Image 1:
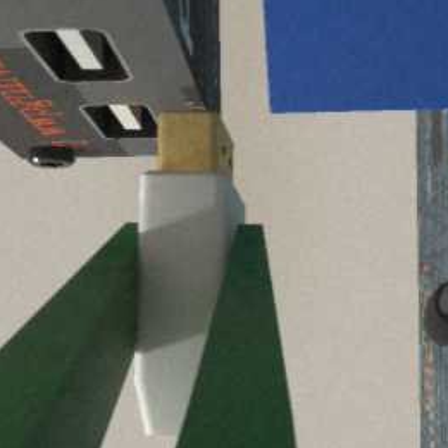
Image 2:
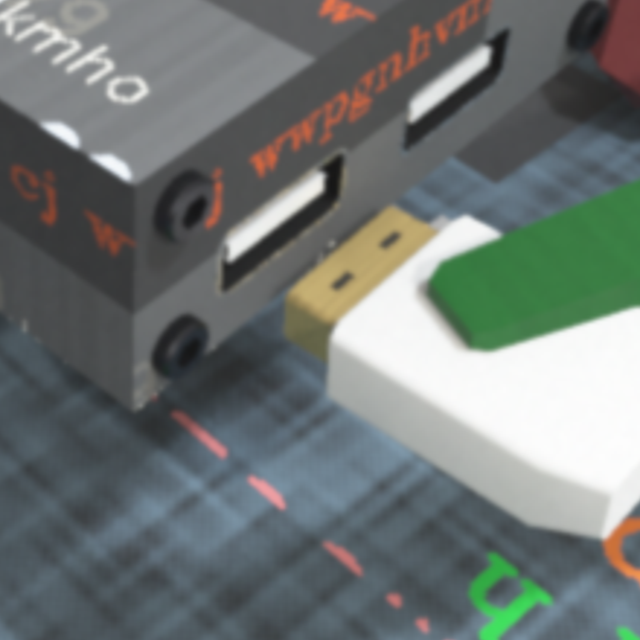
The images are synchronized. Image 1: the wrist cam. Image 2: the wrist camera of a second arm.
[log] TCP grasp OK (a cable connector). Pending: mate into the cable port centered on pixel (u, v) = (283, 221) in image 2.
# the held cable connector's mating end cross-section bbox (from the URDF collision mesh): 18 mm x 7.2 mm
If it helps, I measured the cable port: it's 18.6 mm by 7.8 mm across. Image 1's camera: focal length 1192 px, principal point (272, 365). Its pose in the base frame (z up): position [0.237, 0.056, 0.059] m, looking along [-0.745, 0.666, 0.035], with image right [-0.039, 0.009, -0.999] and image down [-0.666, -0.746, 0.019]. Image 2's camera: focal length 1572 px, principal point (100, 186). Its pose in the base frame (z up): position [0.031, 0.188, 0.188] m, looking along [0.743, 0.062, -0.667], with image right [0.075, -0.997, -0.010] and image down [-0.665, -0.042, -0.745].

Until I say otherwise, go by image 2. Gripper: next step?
Shift the cable connector 1.3 mm up in the image and 12.0 mm towards the camera. Then push it straight in.
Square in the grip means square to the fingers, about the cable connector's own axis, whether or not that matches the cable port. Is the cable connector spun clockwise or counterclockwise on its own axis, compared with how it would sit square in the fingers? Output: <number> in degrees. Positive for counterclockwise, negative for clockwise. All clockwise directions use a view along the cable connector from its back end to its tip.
2
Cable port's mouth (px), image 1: (125, 122)
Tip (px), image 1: (198, 128)
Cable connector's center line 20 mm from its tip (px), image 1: (193, 293)
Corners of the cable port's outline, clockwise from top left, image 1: (80, 105), (145, 103), (164, 137), (107, 139)
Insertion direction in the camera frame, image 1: [-0.02, -1.00, 0.03]
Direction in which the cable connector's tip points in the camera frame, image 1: [0.03, -1.00, 0.02]
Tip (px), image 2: (338, 270)
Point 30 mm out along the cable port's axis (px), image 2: (546, 382)
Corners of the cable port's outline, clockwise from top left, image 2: (222, 239), (345, 147), (338, 204), (219, 298)
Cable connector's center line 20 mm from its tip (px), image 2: (502, 365)
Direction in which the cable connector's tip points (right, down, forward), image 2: [-0.71, -0.43, 0.56]
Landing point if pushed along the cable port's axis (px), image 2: (319, 258)
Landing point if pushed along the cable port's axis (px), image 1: (197, 107)
